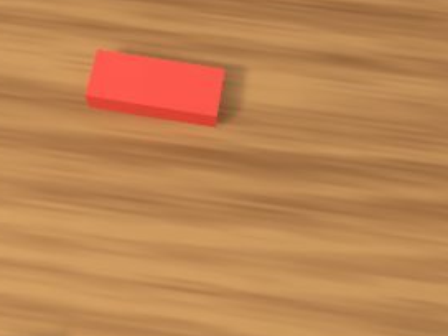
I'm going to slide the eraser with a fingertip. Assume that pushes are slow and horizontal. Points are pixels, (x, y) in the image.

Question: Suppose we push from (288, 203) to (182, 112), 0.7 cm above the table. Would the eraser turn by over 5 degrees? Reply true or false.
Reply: true
